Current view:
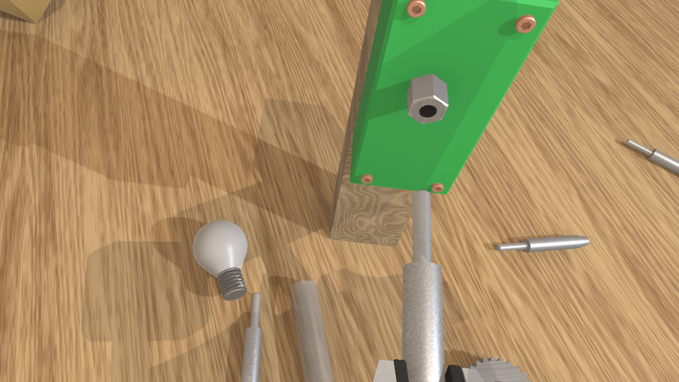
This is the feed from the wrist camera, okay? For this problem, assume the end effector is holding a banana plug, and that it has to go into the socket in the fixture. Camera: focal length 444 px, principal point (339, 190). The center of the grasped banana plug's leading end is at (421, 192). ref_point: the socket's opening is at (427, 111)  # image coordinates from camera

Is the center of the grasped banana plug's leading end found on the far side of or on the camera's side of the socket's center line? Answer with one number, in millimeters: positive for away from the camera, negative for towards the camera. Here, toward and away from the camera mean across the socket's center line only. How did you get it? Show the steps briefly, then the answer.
Tip at (421, 192), socket at (427, 111)
Gap along the axis ≈ 27.6 mm
Pushed straight in, it lands at (417, 105)
Its miss has a component of 6.5 px towards the camera
Scale that way ≈ 2.67 px/mm
Offset = 6.5 / 2.67 = 2.4 mm
Final answer: -2.4
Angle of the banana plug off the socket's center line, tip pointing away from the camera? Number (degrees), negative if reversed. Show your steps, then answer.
If it were straight, the banana plug would be seen about 56° from end-on
It's seen about 62° from end-on
Its rear end leans 62 - 56 = 6° away from the camera, so its tip points towards the camera
Final answer: -6
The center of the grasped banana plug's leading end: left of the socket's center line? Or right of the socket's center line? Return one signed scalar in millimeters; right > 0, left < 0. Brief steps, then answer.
Tip at (421, 192), socket at (427, 111)
Gap along the axis ≈ 27.6 mm
Pushed straight in, it lands at (417, 105)
Its miss has a component of 9.8 px left
Scale that way ≈ 3.84 px/mm
Offset = 9.8 / 3.84 = 2.6 mm
Final answer: -2.6
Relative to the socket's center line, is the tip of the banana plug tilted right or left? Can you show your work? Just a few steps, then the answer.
Tip at (421, 192)
30 mm back along its center line: (422, 326)
If it were straight, that would be at (427, 322)
The difference has a component of 4.9 px left
At about 5.22 px/mm, that's 4.9 / 5.22 = 0.9 mm
Its rear end leans asin(0.9 / 30) = 2° that way, so its tip points right
Final answer: right
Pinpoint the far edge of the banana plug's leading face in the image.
(421, 195)
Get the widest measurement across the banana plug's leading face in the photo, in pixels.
12
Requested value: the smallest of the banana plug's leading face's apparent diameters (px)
6
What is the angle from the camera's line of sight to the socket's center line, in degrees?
46
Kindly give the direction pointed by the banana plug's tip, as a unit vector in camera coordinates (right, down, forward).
[0.08, -0.88, 0.47]
